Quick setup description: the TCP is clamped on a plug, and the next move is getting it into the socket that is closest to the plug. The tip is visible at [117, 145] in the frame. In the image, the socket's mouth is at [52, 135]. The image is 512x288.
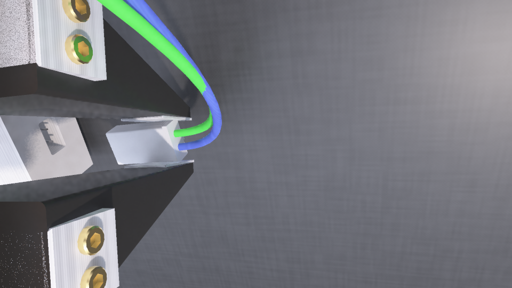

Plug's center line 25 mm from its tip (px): [169, 141]
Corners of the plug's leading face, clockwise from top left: [104, 133], [116, 124], [129, 155], [118, 165]
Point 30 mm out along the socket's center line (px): [112, 136]
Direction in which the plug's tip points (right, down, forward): [-0.95, 0.07, 0.29]
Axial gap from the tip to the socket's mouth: 30.6 mm
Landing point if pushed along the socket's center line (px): [57, 143]
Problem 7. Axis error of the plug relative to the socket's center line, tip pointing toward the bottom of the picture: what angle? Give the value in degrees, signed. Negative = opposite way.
5
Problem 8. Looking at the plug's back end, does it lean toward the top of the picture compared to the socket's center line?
Yes
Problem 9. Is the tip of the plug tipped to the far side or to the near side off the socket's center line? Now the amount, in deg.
Far side, 3°
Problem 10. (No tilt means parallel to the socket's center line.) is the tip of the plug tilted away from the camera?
yes
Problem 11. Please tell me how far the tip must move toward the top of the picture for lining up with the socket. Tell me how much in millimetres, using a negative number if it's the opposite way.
3.5
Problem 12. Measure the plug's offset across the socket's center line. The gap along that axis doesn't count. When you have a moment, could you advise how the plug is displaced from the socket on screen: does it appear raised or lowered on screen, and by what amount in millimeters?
Lowered, 3.5 mm
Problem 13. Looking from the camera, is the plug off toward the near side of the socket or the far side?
Far side
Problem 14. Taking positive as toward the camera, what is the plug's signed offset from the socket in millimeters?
-2.8 mm
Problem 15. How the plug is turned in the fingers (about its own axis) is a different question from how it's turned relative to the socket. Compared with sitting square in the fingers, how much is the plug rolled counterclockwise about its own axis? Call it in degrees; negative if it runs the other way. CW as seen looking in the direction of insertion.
25
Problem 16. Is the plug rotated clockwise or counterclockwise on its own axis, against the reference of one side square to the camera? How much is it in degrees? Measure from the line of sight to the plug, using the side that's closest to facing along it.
Counterclockwise, 24°
